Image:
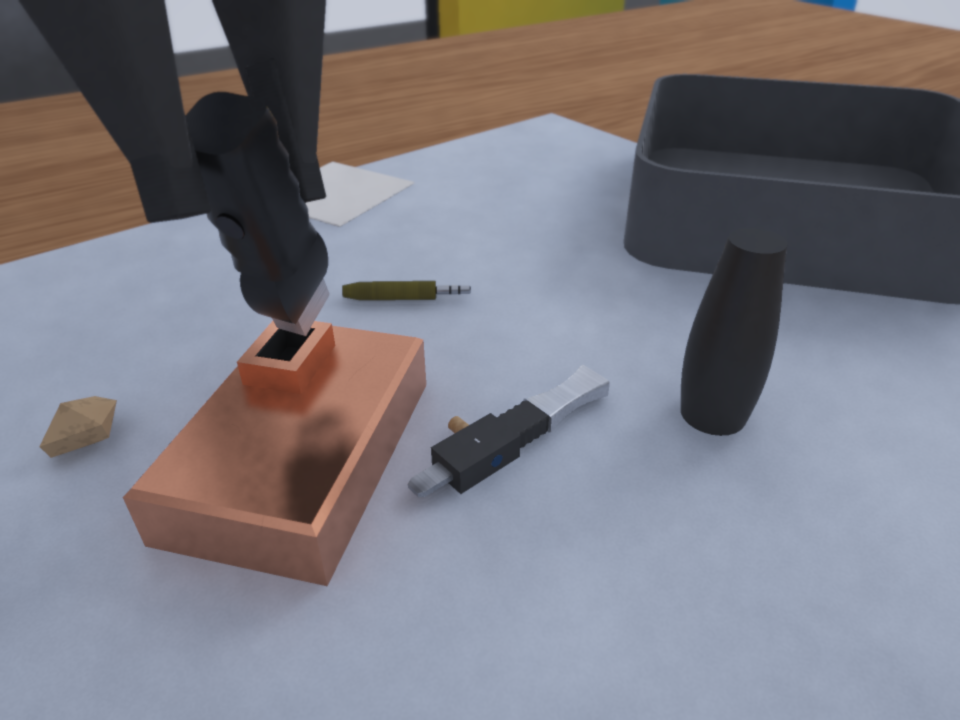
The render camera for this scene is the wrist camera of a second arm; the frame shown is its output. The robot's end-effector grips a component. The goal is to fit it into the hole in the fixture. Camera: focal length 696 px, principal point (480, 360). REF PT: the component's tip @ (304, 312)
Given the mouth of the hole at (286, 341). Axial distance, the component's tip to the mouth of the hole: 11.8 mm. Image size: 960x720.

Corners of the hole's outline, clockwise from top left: (282, 324), (314, 328), (289, 360), (256, 355)
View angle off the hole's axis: 56 degrees
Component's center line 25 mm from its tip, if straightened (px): (289, 231)
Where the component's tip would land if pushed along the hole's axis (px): (310, 345)
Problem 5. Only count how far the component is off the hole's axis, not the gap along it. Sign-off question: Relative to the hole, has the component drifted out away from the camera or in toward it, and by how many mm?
In toward the camera, 4.3 mm
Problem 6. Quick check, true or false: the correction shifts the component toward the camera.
False
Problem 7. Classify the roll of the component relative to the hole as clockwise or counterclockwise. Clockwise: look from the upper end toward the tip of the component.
Clockwise
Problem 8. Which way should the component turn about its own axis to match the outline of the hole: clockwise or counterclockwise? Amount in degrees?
Counterclockwise, 6 degrees
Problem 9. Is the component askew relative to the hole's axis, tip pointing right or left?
Right
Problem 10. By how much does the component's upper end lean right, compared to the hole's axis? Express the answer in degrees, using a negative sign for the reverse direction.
-9
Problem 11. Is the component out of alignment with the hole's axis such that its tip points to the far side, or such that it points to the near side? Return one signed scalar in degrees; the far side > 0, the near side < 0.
19
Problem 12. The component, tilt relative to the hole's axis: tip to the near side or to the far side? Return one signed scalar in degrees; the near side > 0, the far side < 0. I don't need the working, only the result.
-19
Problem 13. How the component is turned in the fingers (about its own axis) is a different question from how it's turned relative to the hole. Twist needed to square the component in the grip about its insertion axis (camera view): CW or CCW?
CW
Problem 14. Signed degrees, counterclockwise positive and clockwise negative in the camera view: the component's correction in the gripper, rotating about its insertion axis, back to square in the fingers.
-4°
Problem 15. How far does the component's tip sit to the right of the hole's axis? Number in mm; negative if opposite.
6.7
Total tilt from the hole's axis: 21 degrees
